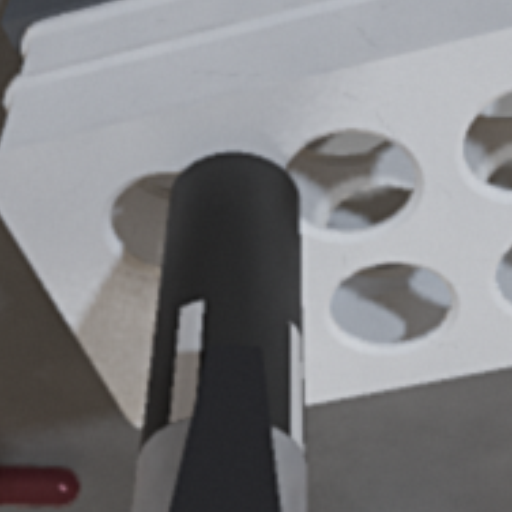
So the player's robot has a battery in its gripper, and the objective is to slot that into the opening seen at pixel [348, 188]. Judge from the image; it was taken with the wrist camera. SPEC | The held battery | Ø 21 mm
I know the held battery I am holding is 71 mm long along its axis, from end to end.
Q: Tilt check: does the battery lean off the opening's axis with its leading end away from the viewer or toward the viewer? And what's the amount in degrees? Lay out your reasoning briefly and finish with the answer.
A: If it were straight, the battery would be seen about 41° from end-on
It's seen about 41° from end-on
Its rear end leans 41 - 41 = 0°
Final answer: 0 degrees

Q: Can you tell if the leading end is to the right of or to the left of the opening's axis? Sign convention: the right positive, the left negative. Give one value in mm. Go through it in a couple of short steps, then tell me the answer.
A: Leading end at (235, 201), opening at (348, 188)
Gap along the axis ≈ 3.5 mm
Pushed straight in, it lands at (236, 187)
Its miss has a component of 112.3 px to the left
Scale that way ≈ 6.18 px/mm
Offset = 112.3 / 6.18 = 18.2 mm
Final answer: -18.2
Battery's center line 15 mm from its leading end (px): (232, 267)
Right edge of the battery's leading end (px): (301, 200)
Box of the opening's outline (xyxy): [281, 135, 415, 237]
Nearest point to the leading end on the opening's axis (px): (349, 202)
